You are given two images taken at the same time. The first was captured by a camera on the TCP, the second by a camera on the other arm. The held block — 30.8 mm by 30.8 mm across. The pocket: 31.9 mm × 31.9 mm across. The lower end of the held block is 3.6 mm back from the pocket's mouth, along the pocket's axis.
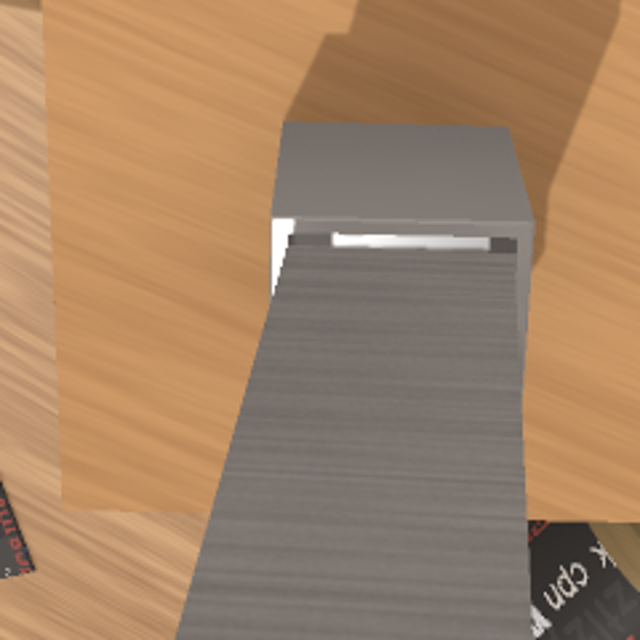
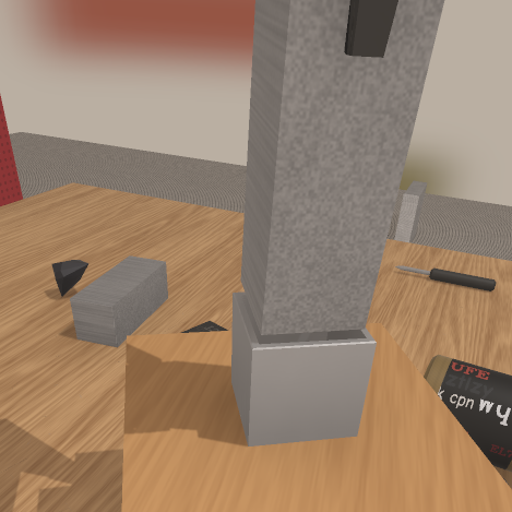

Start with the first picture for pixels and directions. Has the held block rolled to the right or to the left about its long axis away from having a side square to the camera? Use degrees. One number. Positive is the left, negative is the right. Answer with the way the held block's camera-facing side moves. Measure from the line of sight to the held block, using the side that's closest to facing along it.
4.7
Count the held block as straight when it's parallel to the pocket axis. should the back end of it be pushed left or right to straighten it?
right
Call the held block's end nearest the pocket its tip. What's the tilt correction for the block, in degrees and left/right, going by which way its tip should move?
4.8° left
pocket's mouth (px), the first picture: (398, 338)
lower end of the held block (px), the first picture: (398, 348)
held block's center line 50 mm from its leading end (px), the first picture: (372, 597)
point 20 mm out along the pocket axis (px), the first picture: (402, 418)
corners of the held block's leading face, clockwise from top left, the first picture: (287, 244), (514, 252), (506, 449), (290, 438)
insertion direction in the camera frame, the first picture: [0.00, -0.29, 0.96]
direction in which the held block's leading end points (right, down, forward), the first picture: [0.08, -0.30, 0.95]
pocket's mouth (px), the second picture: (299, 315)
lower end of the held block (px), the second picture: (299, 304)
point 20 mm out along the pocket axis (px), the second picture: (306, 252)
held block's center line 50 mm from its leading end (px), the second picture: (324, 124)
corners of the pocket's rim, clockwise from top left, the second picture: (240, 294), (333, 291), (366, 338), (259, 344)
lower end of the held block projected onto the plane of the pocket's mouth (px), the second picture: (298, 315)
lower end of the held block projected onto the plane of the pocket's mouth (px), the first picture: (398, 335)
